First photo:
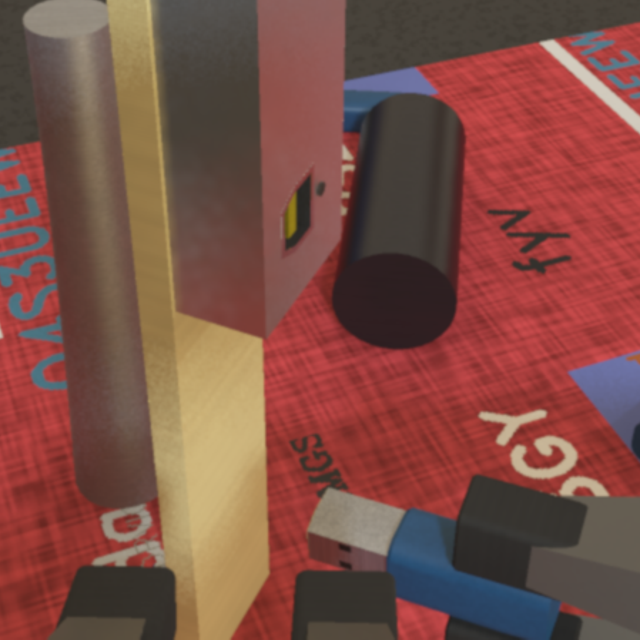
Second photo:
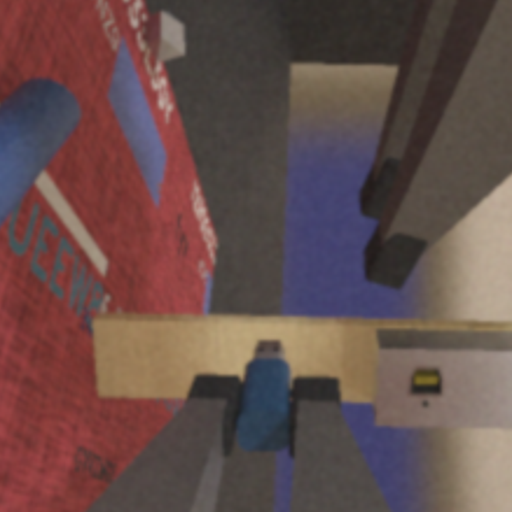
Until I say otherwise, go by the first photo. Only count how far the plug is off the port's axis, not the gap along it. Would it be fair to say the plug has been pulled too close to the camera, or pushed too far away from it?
pushed
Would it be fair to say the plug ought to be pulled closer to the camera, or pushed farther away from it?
pulled
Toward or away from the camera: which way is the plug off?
Away from the camera
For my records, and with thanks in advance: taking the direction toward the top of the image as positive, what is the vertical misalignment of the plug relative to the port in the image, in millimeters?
-38.3 mm
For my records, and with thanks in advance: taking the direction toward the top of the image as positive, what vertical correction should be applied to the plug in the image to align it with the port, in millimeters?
+38.3 mm
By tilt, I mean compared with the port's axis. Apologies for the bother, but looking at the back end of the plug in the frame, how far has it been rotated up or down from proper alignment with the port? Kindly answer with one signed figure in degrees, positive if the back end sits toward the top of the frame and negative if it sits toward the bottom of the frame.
+2.5°
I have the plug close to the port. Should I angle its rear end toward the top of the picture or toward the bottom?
Bottom
